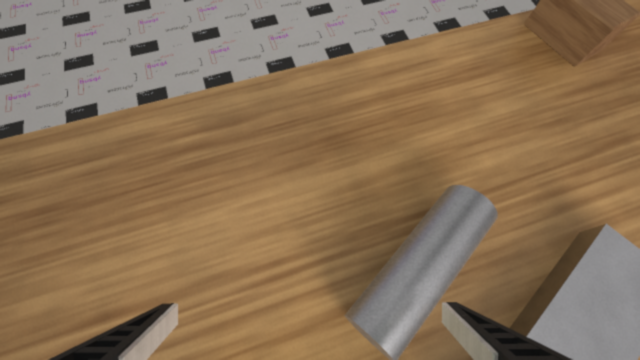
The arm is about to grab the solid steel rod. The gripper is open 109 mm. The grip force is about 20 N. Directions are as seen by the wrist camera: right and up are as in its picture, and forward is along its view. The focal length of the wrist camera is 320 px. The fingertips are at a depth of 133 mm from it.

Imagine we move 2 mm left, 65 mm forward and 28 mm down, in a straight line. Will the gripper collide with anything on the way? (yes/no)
yes

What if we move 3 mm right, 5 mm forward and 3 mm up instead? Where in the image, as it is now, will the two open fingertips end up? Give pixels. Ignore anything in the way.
[190, 302] and [444, 301]

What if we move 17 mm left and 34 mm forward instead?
[175, 285] and [385, 285]

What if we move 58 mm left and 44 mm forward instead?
[107, 280] and [306, 279]
